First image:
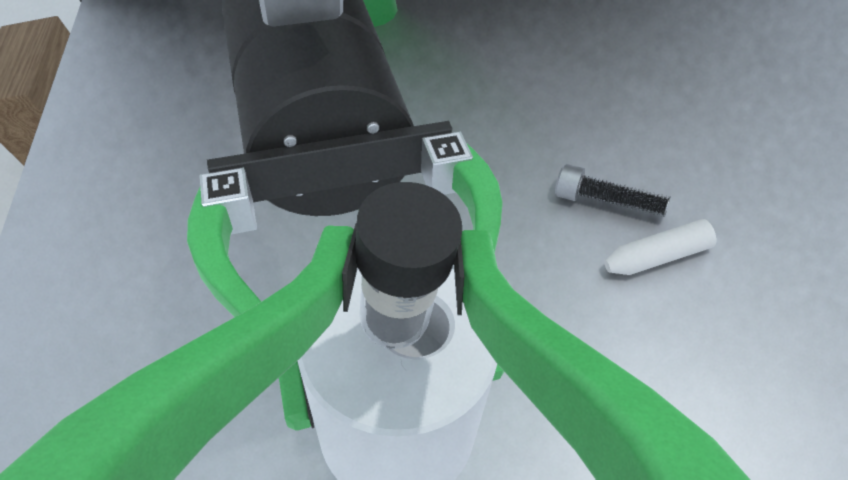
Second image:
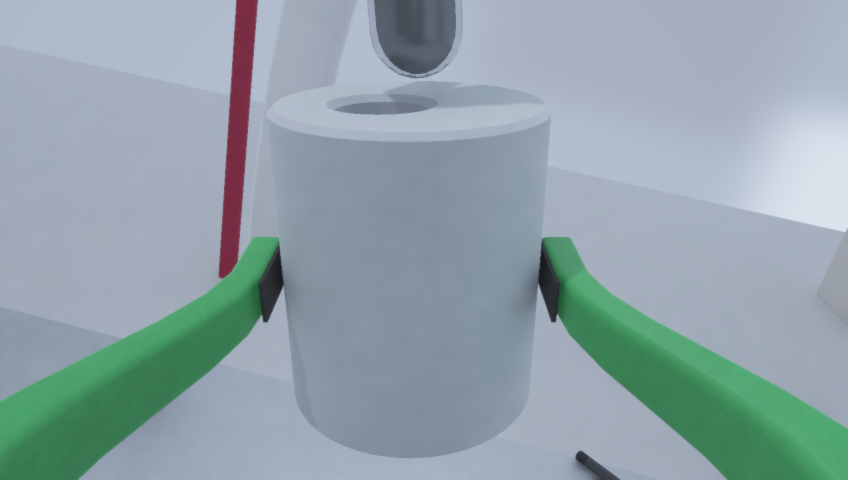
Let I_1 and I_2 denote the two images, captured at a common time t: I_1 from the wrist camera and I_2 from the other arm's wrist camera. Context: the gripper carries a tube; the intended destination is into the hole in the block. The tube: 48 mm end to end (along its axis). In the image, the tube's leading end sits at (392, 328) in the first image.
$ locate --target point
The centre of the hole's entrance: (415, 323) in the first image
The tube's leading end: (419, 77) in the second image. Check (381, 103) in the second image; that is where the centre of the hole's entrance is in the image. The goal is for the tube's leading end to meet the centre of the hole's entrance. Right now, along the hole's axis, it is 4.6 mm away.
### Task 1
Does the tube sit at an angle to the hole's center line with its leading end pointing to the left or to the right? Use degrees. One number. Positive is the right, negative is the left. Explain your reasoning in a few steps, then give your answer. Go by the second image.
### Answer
Leading end at (419, 77)
10 mm back along its center line: (416, 23)
If it were straight, that would be at (419, 23)
The difference has a component of 3.1 px to the left
At about 5.22 px/mm, that's 3.1 / 5.22 = 0.6 mm
Its tail end leans asin(0.6 / 10) = 3° that way, so its leading end points to the right
Final answer: 3

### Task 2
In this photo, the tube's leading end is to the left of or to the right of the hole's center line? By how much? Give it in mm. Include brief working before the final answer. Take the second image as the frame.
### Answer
Leading end at (419, 77), hole at (381, 103)
Gap along the axis ≈ 4.6 mm
Pushed straight in, it lands at (419, 101)
Its miss has a component of 37.7 px to the right
Scale that way ≈ 5.05 px/mm
Offset = 37.7 / 5.05 = 7.5 mm
Final answer: right, 7.5 mm

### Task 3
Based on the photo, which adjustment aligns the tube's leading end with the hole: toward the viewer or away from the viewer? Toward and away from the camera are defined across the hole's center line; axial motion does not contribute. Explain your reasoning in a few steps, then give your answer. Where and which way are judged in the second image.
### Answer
The second image: leading end at (419, 77), hole at (381, 103)
The first image: leading end at (392, 328), hole at (415, 323)
Let g be the gap along the axis, d the offset away from the second image's camera, and s the offset to the right in the second image
s ≈ 7.5 mm
In the second image it looks 4.9 mm out along the axis: 0.98 g + 0.18 d - 0.01 s = 4.9
In the first image it looks -1.8 mm out along the axis: 0.5 g - 0.81 d - 0.31 s = -1.8
Solving: g = 4.7 mm, d = 2.2 mm
Final answer: toward

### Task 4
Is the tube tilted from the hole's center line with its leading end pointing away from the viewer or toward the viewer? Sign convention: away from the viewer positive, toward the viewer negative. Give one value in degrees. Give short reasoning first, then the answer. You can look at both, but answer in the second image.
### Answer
If it were straight, the tube would be seen about 82° from end-on
It's seen about 86° from end-on
Its tail end leans 86 - 82 = 4° away from the viewer, so its leading end points toward the viewer
Final answer: -4
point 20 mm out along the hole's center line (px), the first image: (418, 283)
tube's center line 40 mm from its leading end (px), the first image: (406, 245)
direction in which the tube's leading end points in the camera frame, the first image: [-0.12, 0.57, 0.81]
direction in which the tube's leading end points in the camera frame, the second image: [0.06, 0.94, 0.32]
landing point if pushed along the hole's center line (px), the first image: (392, 337)

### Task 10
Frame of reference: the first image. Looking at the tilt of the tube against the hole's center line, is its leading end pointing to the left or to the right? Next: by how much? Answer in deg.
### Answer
left, 4°

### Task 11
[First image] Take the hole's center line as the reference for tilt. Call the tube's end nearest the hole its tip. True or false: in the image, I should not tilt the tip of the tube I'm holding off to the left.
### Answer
True

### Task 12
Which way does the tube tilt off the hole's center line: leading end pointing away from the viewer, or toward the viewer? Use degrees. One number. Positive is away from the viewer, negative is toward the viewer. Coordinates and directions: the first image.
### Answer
3

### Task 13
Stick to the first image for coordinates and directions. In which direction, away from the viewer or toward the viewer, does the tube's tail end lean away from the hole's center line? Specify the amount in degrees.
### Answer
toward, 3°
